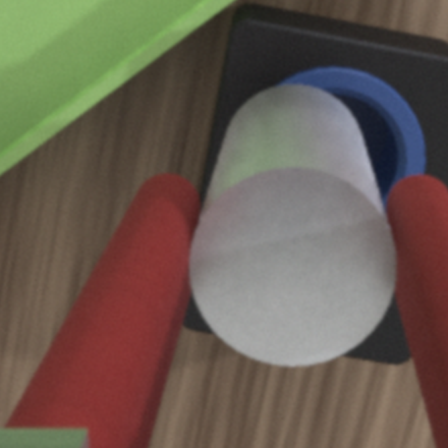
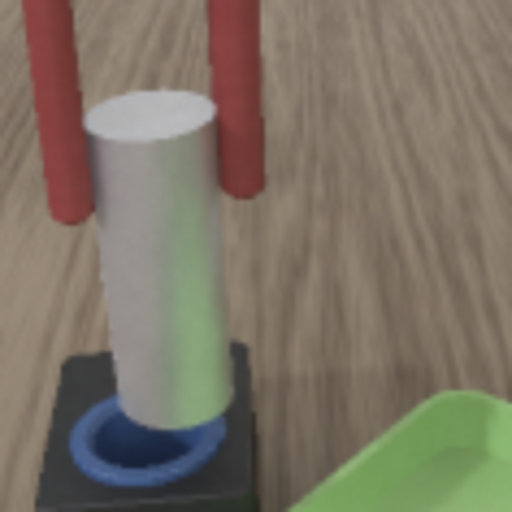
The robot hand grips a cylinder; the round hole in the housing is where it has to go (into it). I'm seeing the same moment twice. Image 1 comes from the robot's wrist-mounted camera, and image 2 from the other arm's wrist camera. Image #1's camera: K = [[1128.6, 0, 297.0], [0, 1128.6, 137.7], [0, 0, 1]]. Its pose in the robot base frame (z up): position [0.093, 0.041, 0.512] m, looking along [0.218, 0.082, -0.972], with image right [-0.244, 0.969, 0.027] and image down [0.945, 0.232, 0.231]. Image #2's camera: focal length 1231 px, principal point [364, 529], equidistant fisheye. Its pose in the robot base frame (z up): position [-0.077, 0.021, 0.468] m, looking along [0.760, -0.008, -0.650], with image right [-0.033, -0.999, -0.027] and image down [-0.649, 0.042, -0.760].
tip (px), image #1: [293, 153]
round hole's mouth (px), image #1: [332, 161]
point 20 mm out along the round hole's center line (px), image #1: [338, 191]
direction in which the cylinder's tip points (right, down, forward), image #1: [0.00, -0.19, 0.98]
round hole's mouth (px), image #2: [146, 430]
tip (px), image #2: [176, 394]
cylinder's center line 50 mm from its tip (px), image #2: [155, 181]
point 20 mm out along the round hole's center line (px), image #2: [134, 352]
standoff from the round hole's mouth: 10 mm
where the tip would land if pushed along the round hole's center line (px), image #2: [182, 434]
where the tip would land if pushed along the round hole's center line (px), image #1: [292, 139]
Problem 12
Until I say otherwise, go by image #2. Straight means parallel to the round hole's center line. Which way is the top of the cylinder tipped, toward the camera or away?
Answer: toward
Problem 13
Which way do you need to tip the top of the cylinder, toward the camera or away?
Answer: away
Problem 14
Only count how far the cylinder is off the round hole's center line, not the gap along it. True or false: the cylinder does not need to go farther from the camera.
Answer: False
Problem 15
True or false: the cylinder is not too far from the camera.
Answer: True
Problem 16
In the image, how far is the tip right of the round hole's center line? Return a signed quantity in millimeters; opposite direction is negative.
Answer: 7
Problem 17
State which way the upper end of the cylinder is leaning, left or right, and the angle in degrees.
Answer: Right, 2 degrees
